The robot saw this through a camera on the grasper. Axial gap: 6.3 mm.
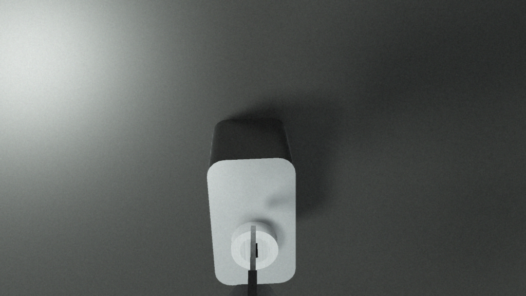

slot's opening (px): [254, 250]
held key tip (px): [253, 227]
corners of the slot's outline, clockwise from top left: [251, 243], [257, 243], [258, 257], [252, 257]
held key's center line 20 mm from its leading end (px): [253, 263]
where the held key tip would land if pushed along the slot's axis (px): [253, 218]

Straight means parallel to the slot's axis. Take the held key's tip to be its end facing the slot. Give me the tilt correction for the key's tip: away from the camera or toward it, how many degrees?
Away from the camera, 7°

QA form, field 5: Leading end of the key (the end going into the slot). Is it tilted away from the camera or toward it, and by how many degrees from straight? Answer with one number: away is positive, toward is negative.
-7°

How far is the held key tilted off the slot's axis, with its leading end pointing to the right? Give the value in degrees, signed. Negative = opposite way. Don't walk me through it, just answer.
2

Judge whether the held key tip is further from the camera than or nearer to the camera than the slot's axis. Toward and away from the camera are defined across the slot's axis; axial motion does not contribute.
nearer

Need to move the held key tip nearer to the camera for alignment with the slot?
no
